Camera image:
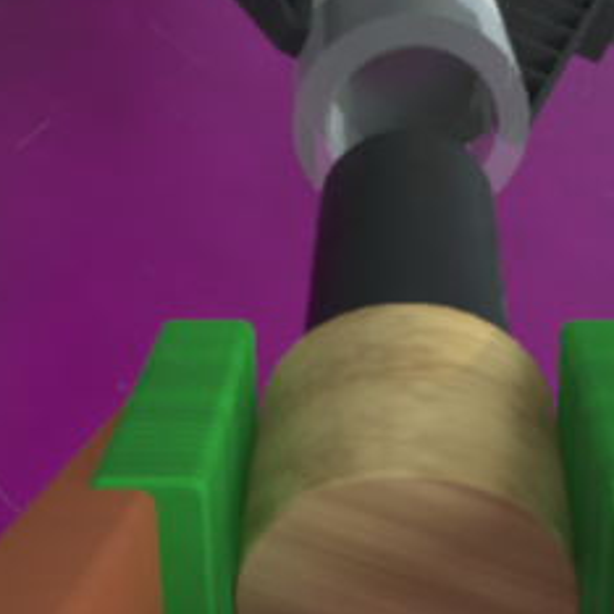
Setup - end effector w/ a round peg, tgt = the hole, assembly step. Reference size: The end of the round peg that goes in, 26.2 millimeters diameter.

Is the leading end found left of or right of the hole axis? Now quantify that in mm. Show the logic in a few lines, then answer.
Leading end at (406, 208), hole at (411, 126)
Gap along the axis ≈ 27.1 mm
Pushed straight in, it lands at (395, 129)
Its miss has a component of 16.4 px left
Scale that way ≈ 6.0 px/mm
Offset = 16.4 / 6.0 = 2.7 mm
So: left, 2.7 mm
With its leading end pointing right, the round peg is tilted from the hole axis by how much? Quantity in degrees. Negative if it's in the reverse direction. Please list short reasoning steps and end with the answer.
Leading end at (406, 208)
50 mm back along its center line: (406, 415)
If it were straight, that would be at (435, 415)
The difference has a component of 28.7 px left
At about 8.52 px/mm, that's 28.7 / 8.52 = 3.4 mm
Its tail end leans asin(3.4 / 50) = 4° that way, so its leading end points right
So: 4
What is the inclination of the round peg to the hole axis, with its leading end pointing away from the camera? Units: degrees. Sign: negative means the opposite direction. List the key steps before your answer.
If it were straight, the round peg would be seen about 29° from end-on
It's seen about 29° from end-on
Its tail end leans 29 - 29 = 0°
So: 0
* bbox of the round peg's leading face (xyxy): [319, 129, 493, 282]
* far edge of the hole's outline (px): (422, 196)
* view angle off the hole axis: 26°
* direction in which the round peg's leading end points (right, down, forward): [0.00, -0.51, 0.86]
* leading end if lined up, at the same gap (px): (424, 204)
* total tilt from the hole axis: 4°
